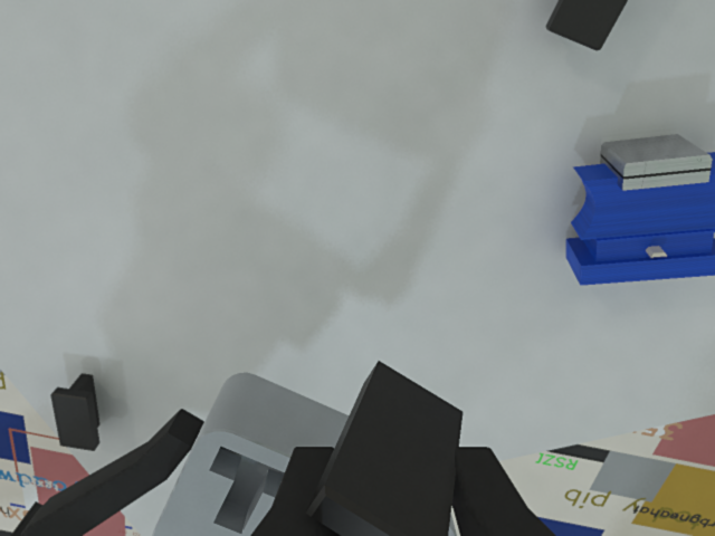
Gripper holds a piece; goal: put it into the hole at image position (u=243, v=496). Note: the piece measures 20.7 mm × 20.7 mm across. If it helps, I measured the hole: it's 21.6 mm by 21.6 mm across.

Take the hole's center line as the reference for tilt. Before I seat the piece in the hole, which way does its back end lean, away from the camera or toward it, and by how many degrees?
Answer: Away from the camera, by 7 degrees.
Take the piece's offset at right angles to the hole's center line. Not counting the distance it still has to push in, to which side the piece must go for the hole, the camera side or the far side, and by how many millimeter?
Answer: To the far side, 34 mm.
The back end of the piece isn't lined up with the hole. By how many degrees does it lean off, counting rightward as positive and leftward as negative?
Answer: -13°
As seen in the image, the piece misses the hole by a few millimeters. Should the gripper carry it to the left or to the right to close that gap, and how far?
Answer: To the left, 34 mm
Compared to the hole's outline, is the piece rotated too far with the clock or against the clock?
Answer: with
